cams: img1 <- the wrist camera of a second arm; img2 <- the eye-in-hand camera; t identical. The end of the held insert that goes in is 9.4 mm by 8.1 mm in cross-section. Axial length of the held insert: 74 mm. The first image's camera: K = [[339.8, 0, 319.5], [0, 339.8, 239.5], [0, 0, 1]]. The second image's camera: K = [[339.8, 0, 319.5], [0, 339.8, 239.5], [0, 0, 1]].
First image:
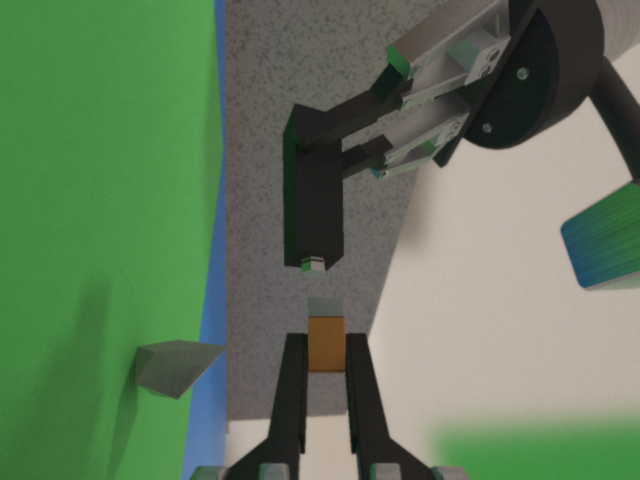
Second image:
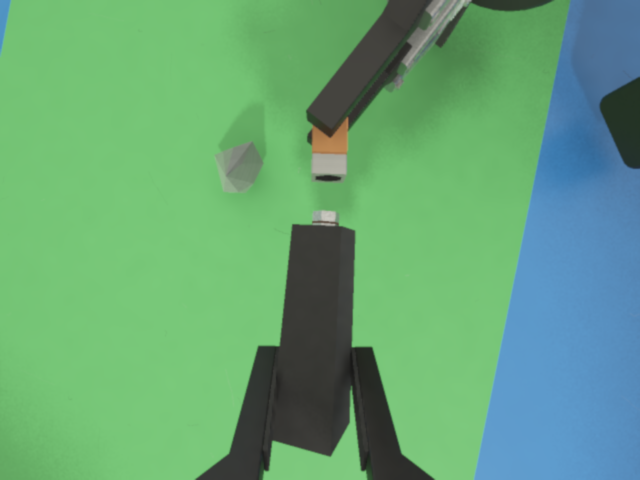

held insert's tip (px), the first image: (313, 273)
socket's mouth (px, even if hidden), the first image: (326, 301)
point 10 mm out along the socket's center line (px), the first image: (325, 275)
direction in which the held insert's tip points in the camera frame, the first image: [0.02, 0.90, -0.44]
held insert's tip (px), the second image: (326, 212)
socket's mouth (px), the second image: (328, 178)
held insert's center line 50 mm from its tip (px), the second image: (316, 359)
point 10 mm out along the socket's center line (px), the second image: (327, 208)
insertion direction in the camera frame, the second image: [0.03, -1.00, 0.05]
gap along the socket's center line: 11 mm
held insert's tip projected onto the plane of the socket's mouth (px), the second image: (327, 181)
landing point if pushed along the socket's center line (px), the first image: (313, 301)

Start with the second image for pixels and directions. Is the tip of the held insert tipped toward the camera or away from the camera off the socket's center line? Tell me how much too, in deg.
toward, 1 degree

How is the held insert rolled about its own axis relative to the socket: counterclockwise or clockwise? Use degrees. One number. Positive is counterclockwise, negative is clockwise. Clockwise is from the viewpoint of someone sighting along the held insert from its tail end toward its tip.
21

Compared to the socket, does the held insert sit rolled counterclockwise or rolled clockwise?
counterclockwise

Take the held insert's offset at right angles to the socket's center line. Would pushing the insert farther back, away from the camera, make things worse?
Yes

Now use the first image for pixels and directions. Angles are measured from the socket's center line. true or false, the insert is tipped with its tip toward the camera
true

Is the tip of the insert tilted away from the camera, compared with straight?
No
